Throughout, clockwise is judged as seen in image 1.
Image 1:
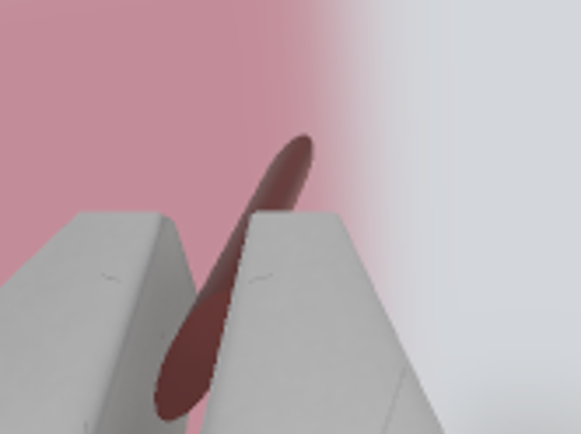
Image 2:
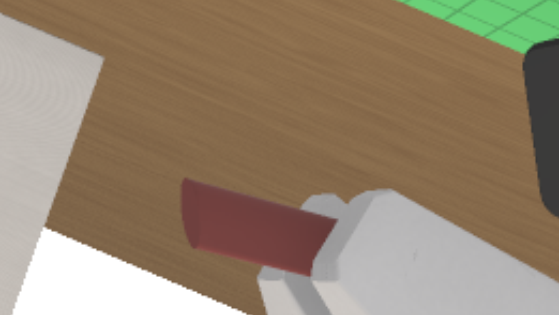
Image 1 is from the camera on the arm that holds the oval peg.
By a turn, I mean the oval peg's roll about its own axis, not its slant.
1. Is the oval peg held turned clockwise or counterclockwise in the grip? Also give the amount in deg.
clockwise, 28°

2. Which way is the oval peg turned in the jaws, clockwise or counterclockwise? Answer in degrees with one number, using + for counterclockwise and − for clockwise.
-28

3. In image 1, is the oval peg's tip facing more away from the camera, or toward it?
away
